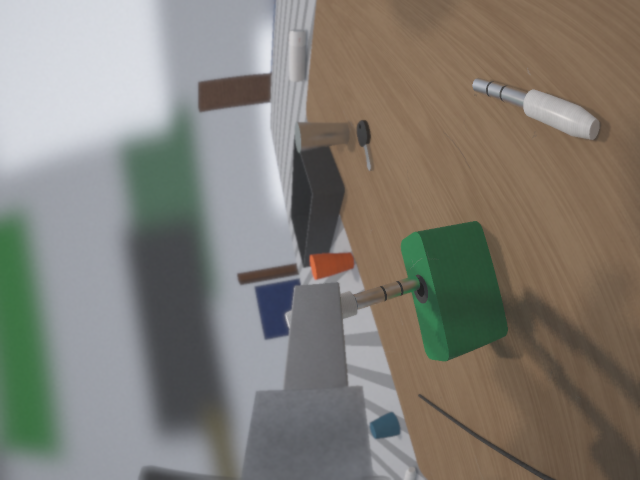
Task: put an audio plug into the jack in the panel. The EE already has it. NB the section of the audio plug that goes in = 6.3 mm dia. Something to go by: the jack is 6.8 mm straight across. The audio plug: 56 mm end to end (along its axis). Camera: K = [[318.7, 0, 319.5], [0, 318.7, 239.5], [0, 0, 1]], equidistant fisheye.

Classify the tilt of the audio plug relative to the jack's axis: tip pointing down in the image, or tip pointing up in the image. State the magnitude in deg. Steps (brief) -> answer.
Tip at [417, 282]
50 mm back along its center line: [302, 317]
If it were straight, that would be at [300, 308]
The difference has a component of 9.4 px down in the image
At about 2.66 px/mm, that's 9.4 / 2.66 = 3.5 mm
Its rear end leans asin(3.5 / 50) = 4° that way, so its tip points up in the image
=> 4° up
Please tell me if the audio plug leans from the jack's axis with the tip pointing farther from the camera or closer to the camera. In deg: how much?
2° farther
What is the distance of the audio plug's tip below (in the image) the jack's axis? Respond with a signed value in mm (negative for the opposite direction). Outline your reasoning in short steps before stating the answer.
Tip at [417, 282], jack at [420, 289]
Gap along the axis ≈ 1.7 mm
Pushed straight in, it lands at [420, 281]
Its miss has a component of 7.4 px up in the image
Scale that way ≈ 2.35 px/mm
Offset = 7.4 / 2.35 = 3.1 mm
=> -3.1
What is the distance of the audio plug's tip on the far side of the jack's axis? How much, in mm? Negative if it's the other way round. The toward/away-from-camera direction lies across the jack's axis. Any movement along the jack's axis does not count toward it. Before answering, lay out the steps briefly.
Tip at [417, 282], jack at [420, 289]
Gap along the axis ≈ 1.7 mm
Pushed straight in, it lands at [420, 281]
Its miss has a component of 2.4 px closer to the camera
Scale that way ≈ 1.1 px/mm
Offset = 2.4 / 1.1 = 2.2 mm
=> -2.2
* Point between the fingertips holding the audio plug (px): [319, 308]
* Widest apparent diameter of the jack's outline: 16 px
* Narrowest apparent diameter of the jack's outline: 7 px
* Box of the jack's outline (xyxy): [416, 281, 424, 296]
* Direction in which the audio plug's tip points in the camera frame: [0.94, -0.22, 0.25]
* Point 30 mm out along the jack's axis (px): [354, 305]
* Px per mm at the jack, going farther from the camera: 1.1
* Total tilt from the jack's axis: 4°
